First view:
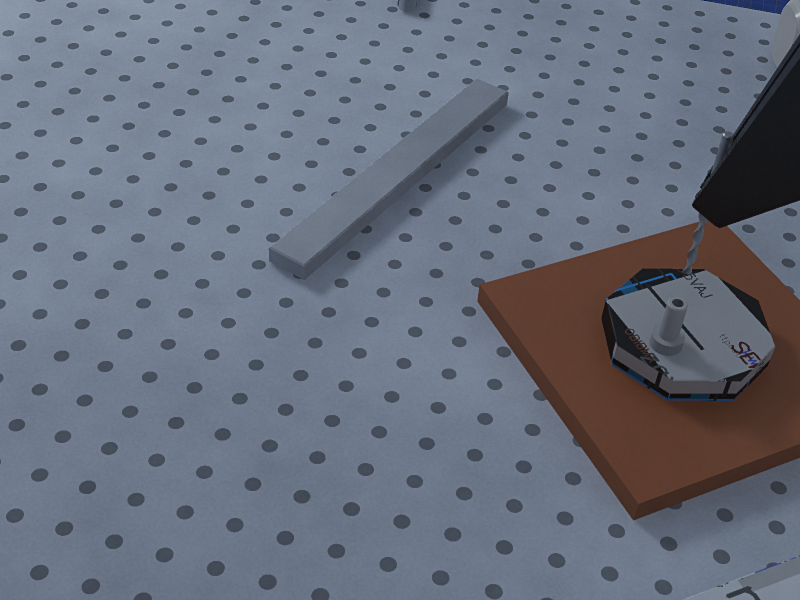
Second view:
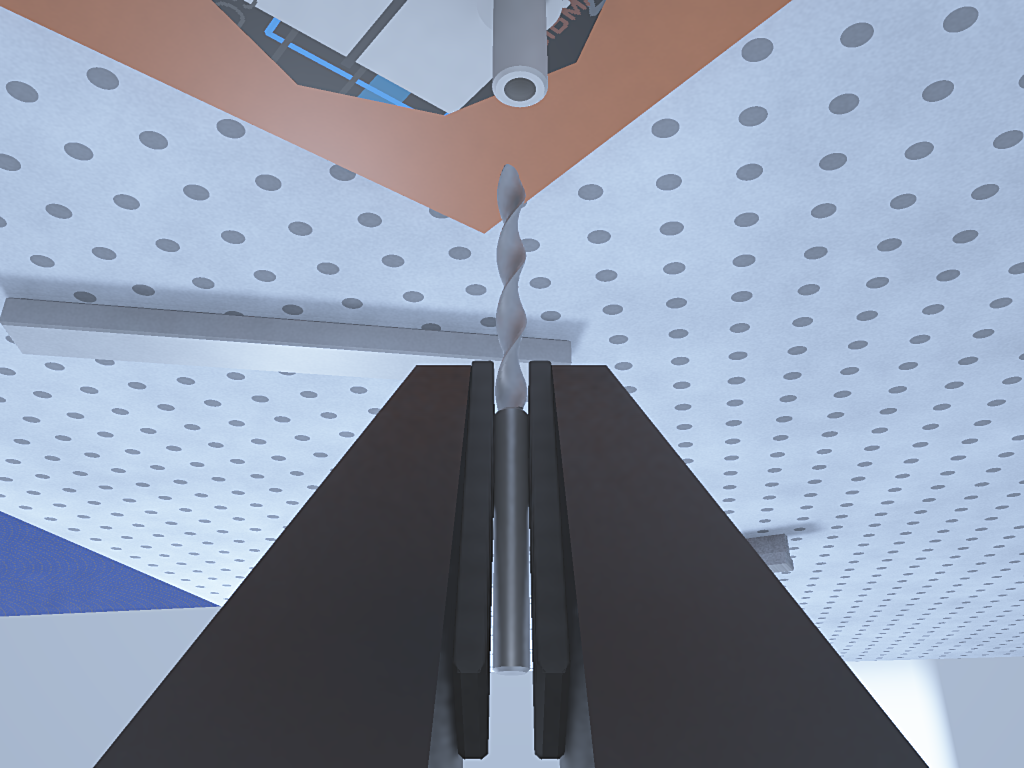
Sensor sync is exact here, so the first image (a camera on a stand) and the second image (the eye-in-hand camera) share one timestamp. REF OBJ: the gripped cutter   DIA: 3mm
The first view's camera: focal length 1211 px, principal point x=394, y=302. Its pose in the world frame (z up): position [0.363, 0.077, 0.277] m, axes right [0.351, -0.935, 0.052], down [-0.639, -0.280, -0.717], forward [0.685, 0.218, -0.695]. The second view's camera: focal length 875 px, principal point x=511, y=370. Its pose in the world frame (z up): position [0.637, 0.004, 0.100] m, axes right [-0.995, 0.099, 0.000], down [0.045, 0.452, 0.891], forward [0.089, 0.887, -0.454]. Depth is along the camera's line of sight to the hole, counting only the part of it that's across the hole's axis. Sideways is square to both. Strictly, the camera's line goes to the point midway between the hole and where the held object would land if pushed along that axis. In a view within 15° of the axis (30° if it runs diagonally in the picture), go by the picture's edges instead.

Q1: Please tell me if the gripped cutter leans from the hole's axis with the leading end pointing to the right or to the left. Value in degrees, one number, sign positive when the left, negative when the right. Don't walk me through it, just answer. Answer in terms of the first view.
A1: 0

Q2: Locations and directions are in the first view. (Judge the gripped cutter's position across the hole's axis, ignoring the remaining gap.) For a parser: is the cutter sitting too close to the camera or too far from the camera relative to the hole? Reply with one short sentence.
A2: It is too far from the camera.

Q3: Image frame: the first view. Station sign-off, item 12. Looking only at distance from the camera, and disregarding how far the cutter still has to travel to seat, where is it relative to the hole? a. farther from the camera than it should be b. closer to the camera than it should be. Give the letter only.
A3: a
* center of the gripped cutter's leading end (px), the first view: x=686, y=272
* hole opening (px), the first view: x=678, y=303
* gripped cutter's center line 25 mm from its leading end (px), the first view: x=706, y=207
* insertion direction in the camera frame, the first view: [-0.05, 0.72, 0.70]
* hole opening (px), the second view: x=520, y=89
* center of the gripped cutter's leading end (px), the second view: x=511, y=173
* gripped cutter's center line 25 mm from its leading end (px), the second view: x=511, y=385
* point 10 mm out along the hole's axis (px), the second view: x=520, y=159
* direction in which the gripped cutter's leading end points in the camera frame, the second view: [0.00, -0.89, 0.46]
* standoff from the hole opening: 1.2 cm
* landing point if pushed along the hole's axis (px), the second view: x=511, y=91
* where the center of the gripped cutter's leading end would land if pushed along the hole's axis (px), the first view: x=678, y=300
